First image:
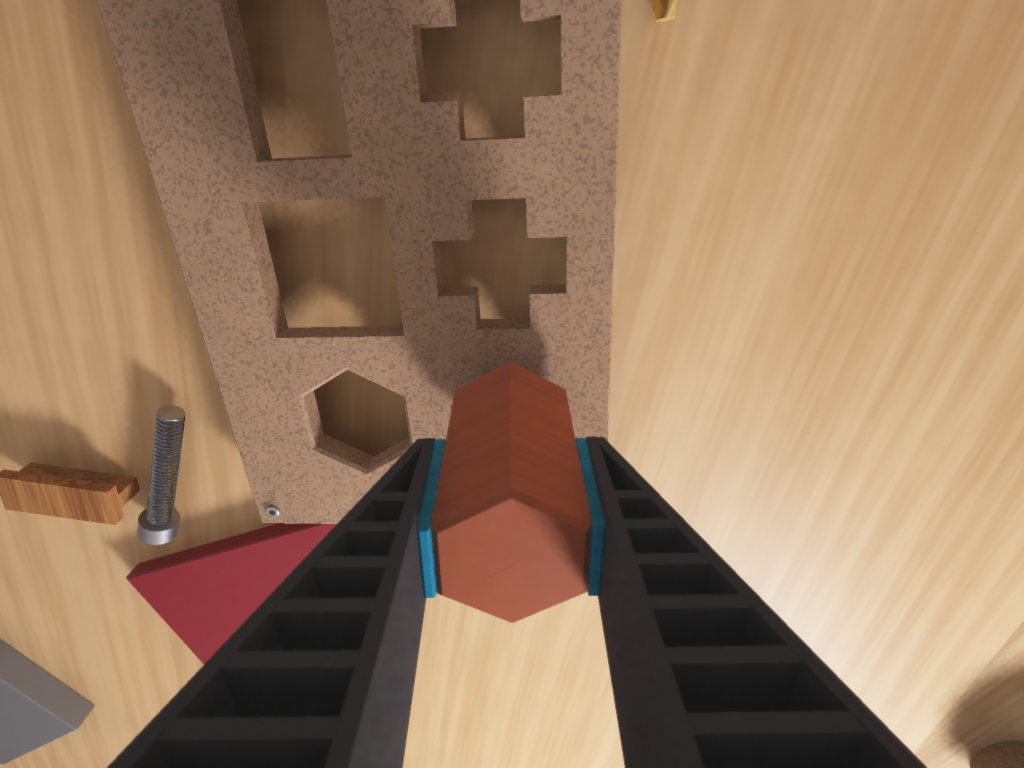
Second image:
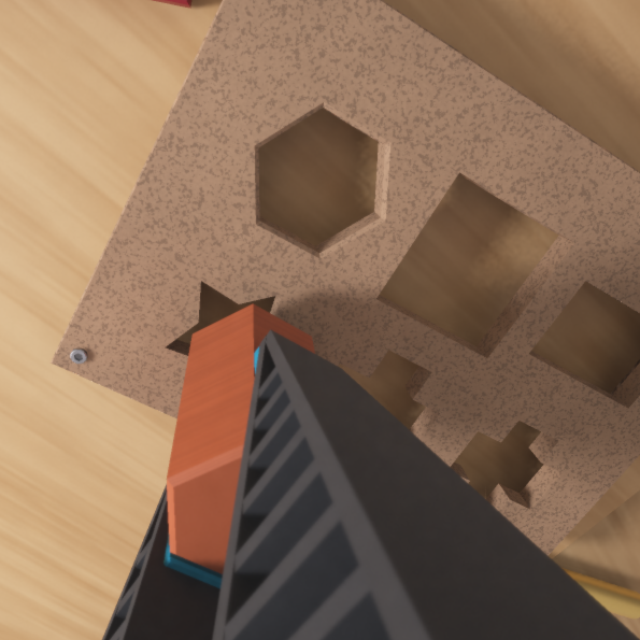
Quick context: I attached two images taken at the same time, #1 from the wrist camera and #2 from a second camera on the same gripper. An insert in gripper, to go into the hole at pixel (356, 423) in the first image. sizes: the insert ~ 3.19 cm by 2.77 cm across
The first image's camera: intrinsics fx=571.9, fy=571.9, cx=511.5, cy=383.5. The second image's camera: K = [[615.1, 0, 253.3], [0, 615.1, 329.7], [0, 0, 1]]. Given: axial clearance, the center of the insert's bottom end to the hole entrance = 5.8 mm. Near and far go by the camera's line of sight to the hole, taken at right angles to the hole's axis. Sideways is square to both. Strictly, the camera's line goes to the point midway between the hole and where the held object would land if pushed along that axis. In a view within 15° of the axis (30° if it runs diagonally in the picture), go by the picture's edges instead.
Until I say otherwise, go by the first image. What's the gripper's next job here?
Swing the insert's rear end 4° left and 2° away from the camera, pivoting on its leading end. Turn it 2° counterclockwise, as seen from its rear end. Move the insert 37.2 mm left and 23.6 mm away from the camera. Then push it straight in.
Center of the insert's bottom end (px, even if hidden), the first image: (510, 415)
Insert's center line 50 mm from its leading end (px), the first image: (511, 554)
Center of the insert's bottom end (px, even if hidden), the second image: (251, 362)
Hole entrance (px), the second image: (321, 184)
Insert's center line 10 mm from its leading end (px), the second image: (251, 384)
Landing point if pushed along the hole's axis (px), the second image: (250, 352)
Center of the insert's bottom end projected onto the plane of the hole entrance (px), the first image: (512, 404)
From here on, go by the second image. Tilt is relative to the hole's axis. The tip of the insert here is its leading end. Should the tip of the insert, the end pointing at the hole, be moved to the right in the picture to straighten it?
No
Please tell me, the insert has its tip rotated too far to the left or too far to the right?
Too far to the right.
